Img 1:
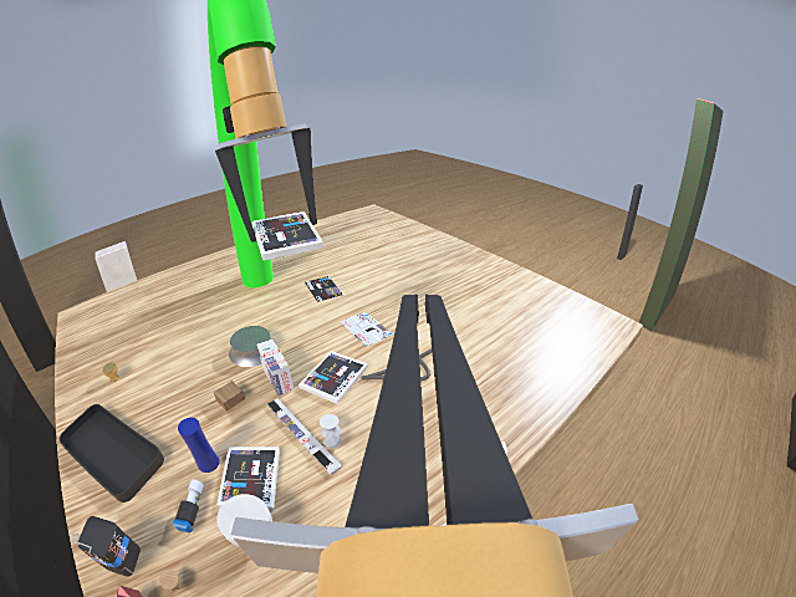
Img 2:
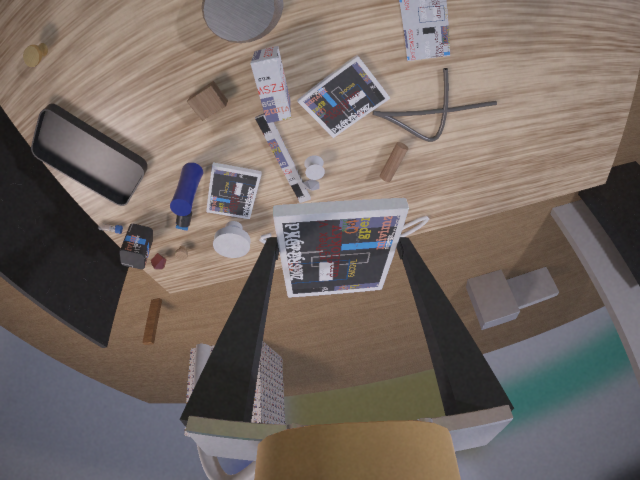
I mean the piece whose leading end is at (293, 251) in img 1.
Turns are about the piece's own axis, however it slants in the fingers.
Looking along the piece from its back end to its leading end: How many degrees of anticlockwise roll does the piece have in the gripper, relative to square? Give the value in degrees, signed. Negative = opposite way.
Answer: 5
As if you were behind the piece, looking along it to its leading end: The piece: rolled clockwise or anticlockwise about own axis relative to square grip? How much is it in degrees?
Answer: anticlockwise, 5 degrees
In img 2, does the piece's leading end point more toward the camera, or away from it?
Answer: away
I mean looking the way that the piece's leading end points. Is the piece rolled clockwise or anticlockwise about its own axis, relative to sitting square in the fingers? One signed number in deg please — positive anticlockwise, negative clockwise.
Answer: 5
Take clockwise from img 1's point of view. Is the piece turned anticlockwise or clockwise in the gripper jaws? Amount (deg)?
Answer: clockwise, 5 degrees
